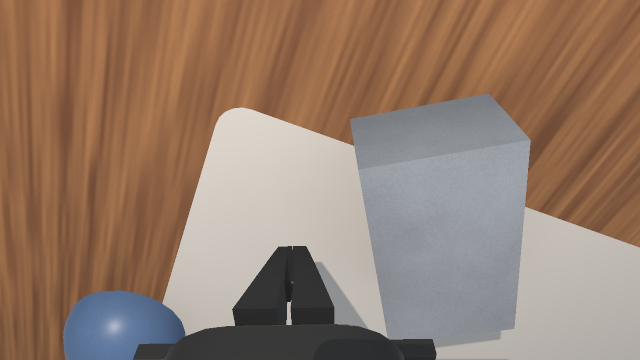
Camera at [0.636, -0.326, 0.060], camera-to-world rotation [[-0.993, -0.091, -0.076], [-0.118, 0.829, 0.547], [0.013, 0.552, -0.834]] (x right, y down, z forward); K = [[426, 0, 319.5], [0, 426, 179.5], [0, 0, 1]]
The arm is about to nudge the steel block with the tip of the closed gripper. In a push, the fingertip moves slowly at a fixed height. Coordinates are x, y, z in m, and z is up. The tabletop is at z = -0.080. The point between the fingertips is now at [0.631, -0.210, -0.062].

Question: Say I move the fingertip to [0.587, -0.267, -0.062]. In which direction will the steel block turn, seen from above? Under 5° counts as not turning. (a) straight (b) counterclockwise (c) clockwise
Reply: c
